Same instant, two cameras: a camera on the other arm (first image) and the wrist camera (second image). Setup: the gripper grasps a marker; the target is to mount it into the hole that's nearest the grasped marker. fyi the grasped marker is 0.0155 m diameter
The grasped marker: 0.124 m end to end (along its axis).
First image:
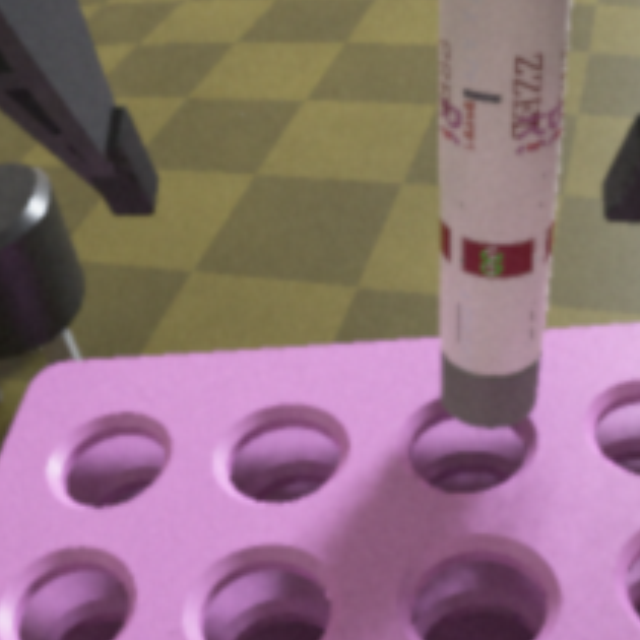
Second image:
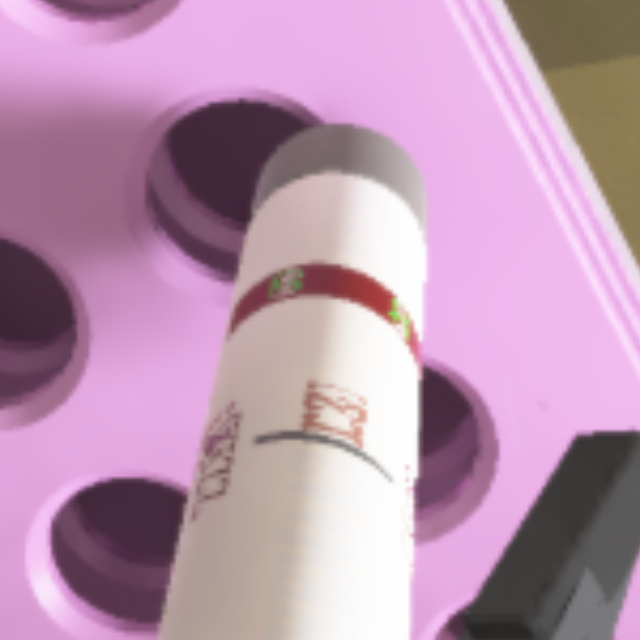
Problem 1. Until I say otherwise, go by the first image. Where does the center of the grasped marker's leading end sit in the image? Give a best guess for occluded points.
[488, 397]
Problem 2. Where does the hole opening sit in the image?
[467, 441]
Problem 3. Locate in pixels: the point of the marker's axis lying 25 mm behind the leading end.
[494, 272]
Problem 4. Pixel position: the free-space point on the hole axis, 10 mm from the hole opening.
[464, 393]
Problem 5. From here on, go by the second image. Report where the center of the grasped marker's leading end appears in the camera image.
[342, 198]
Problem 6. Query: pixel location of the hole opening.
[240, 200]
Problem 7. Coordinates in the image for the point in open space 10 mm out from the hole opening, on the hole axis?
[228, 239]
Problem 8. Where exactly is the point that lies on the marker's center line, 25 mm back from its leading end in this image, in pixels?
[325, 323]
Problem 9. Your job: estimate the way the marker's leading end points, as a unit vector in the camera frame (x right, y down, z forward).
[0.00, -0.50, 0.86]
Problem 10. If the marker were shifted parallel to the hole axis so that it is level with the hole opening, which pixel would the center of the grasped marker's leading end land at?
[342, 195]
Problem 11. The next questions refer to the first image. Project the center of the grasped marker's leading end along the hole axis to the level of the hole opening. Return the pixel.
[488, 400]
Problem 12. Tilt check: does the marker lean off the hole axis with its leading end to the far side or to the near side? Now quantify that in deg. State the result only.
2° to the far side
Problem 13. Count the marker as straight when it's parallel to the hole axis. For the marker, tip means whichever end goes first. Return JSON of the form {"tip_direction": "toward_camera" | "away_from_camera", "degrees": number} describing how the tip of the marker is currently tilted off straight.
{"tip_direction": "away_from_camera", "degrees": 2}
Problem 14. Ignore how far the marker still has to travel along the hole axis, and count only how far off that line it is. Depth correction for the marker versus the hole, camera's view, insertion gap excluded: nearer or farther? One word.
nearer
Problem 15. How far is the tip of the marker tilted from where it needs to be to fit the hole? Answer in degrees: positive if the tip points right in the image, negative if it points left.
-4°
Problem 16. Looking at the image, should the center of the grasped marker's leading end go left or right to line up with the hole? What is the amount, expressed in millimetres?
3.7 mm left
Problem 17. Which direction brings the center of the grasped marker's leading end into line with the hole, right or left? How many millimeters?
3.7 mm left
